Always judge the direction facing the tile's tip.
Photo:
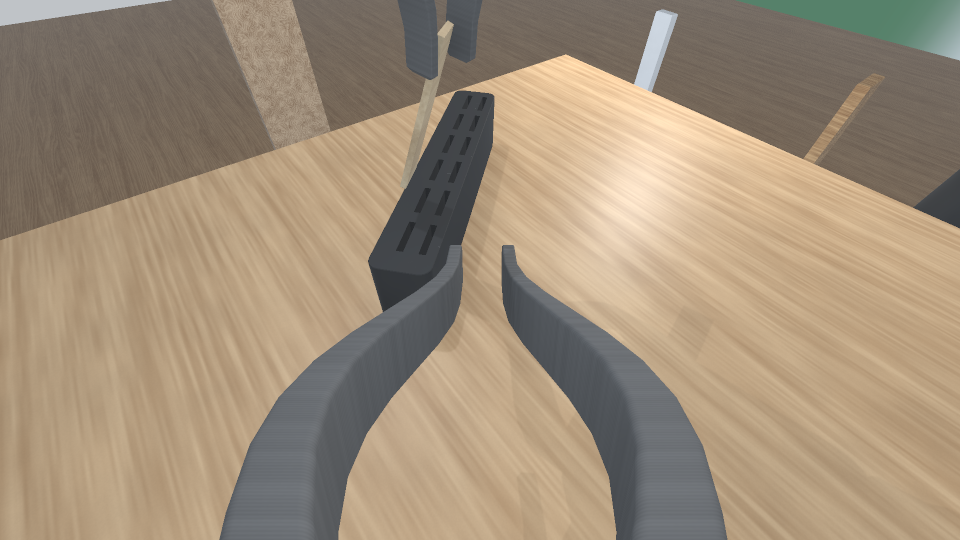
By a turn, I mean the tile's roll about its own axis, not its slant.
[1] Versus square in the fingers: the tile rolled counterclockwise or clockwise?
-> clockwise
